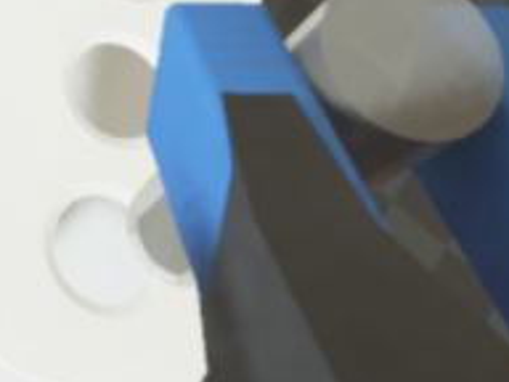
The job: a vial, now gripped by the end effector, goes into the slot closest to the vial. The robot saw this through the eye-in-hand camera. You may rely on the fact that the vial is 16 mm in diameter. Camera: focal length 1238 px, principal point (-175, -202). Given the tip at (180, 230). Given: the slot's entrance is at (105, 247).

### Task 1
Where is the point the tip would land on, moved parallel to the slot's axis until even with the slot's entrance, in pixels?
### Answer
(118, 258)
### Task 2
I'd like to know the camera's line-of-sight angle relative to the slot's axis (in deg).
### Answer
24°
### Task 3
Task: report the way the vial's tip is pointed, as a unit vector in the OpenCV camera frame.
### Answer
[-0.01, 0.50, 0.86]
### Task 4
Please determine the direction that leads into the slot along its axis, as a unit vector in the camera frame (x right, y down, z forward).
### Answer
[-0.17, 0.49, 0.86]
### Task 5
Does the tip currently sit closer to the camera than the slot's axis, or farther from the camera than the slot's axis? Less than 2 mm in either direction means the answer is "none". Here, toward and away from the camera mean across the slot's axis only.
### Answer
none
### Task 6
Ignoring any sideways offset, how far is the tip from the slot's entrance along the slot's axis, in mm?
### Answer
24.3 mm
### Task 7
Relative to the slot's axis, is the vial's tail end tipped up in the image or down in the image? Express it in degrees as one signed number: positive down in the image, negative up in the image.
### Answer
-4
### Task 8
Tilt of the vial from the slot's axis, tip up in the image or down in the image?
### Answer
down
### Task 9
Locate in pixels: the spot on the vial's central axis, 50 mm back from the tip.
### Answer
(297, 140)
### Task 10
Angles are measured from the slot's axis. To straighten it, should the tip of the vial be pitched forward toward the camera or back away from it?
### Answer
The tip should be pitched forward toward the camera.
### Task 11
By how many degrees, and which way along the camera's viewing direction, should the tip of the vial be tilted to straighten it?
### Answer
8° toward the camera
